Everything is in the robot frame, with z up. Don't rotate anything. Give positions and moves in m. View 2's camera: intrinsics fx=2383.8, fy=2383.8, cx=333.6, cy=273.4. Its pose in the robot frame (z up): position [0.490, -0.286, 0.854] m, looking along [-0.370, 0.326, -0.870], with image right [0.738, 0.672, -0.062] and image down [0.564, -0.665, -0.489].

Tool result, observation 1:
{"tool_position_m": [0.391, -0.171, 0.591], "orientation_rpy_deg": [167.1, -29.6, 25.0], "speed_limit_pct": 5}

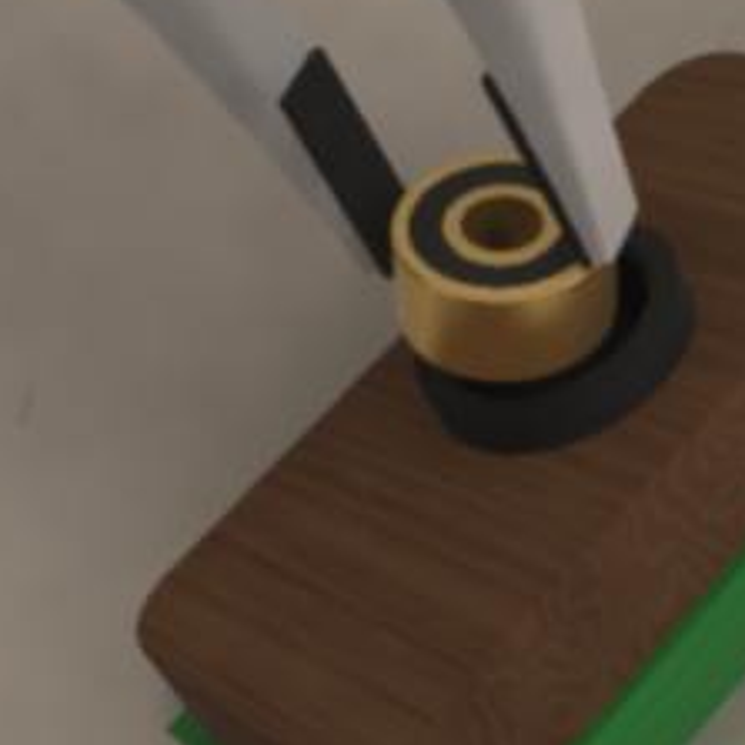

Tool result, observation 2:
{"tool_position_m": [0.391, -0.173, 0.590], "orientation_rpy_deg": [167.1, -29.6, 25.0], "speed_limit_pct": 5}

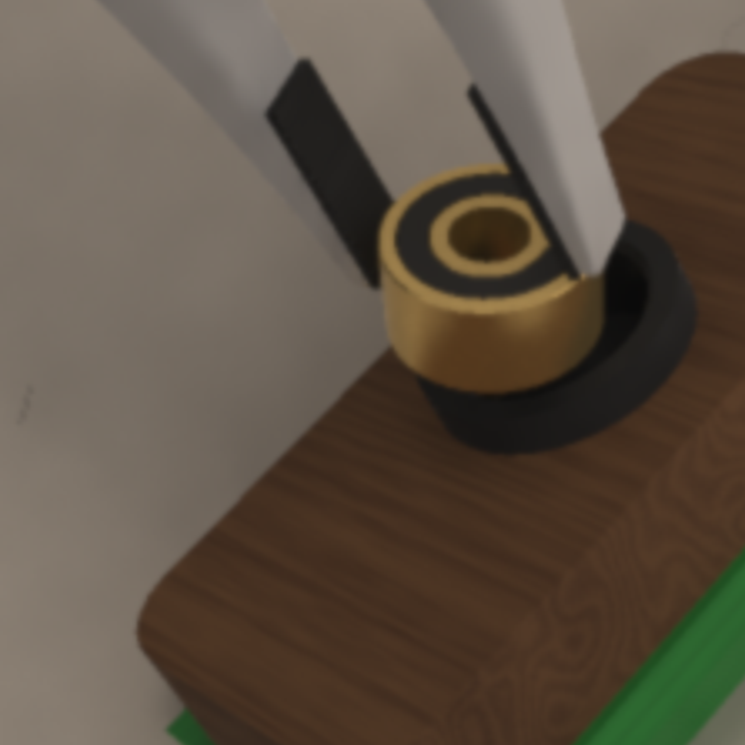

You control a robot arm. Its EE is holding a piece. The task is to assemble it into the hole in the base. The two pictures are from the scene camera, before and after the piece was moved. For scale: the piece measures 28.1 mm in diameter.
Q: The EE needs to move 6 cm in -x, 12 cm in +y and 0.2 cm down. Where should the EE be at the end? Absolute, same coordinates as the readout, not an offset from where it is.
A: [0.331, -0.053, 0.588]
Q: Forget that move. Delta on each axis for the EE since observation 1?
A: [0.000, -0.002, -0.001]
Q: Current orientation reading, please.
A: [167.1, -29.6, 25.0]
